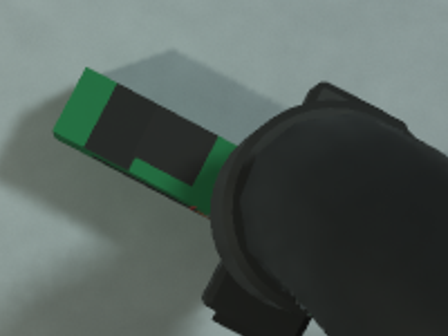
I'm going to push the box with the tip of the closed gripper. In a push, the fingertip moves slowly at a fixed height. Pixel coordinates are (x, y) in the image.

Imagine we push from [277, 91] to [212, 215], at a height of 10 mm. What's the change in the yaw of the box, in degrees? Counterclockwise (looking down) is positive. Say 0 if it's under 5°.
-43

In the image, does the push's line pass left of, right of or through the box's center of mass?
Right of it

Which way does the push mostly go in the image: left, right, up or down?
down
